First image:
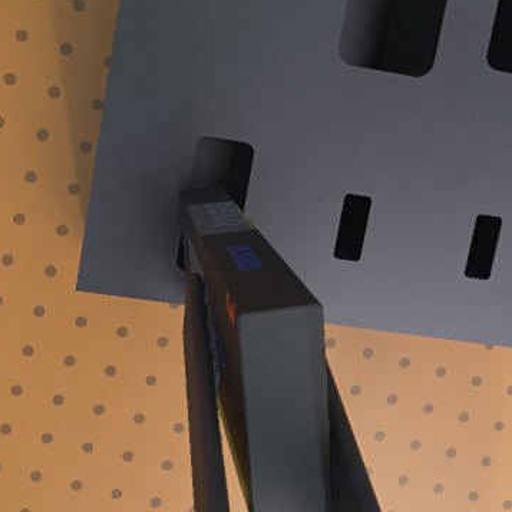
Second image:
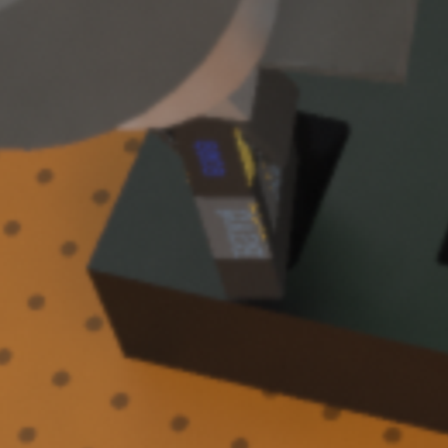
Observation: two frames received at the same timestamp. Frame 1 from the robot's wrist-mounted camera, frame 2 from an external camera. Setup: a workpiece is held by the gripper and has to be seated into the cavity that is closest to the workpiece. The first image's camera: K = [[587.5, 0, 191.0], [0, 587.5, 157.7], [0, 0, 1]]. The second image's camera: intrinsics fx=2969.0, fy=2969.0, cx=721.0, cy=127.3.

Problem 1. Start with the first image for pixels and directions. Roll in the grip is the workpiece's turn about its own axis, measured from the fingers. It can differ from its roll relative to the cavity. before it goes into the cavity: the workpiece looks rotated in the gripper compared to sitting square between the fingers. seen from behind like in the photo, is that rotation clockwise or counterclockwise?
counterclockwise

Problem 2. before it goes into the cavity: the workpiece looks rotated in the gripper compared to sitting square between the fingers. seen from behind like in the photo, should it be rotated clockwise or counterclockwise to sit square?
clockwise

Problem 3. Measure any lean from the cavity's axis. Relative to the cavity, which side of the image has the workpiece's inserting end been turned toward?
Left

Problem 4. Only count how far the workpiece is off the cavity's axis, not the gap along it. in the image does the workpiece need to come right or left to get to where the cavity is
right

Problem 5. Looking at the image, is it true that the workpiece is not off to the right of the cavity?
Yes

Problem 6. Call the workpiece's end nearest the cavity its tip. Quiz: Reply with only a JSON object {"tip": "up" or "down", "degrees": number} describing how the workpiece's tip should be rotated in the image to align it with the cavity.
{"tip": "down", "degrees": 2}

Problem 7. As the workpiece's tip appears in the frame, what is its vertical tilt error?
Tip tilted up

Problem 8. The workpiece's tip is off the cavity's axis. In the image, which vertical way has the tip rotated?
Up

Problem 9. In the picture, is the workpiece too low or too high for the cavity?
It's too low in the picture.

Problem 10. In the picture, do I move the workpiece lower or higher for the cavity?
Move it higher in the picture.

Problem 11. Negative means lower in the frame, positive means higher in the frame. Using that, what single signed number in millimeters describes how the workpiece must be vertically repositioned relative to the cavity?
+11.4 mm

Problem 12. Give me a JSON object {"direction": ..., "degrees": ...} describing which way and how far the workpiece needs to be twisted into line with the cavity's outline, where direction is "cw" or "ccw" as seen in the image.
{"direction": "cw", "degrees": 14}
